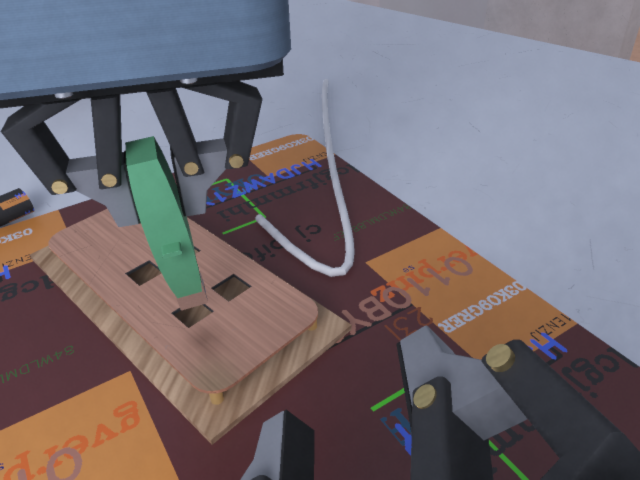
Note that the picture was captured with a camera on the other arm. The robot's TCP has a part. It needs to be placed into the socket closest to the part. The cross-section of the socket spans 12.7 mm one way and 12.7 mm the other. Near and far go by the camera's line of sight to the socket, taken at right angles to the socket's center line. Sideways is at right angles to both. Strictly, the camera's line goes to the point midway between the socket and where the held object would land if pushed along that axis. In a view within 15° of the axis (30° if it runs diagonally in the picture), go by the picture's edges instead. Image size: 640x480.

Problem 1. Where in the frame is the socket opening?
(192, 312)
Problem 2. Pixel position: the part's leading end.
(193, 297)
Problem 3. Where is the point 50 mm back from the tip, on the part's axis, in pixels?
(158, 201)
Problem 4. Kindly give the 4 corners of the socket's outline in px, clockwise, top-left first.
(171, 313), (196, 297), (213, 311), (188, 327)
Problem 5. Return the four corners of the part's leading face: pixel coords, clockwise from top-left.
(179, 292), (204, 285), (207, 303), (181, 310)
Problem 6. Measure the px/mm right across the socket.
2.4
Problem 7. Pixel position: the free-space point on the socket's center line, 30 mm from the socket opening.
(178, 258)
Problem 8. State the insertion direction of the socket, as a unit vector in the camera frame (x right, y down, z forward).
[0.05, 0.79, 0.61]
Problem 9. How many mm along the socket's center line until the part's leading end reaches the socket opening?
13 mm
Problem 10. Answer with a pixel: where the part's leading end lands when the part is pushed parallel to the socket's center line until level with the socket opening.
(198, 319)
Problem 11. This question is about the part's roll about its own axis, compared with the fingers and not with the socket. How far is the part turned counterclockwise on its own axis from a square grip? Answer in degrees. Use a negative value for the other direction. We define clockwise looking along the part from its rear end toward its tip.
+2
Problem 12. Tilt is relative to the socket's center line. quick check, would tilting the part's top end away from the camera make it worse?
no
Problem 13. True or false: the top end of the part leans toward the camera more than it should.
True
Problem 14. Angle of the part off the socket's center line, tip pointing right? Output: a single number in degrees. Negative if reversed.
+4
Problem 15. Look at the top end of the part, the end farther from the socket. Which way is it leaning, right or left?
Left
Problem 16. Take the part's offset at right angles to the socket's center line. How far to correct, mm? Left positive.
2 mm
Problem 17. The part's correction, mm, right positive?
-2 mm
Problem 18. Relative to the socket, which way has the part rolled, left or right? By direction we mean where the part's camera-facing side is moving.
Left
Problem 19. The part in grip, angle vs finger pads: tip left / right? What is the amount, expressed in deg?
Right, 5 degrees
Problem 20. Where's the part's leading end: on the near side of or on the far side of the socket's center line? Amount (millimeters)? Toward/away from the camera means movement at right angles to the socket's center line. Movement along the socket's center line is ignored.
Near side, 5 mm
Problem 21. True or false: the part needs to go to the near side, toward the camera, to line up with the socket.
False
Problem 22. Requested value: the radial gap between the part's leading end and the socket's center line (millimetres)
6 mm
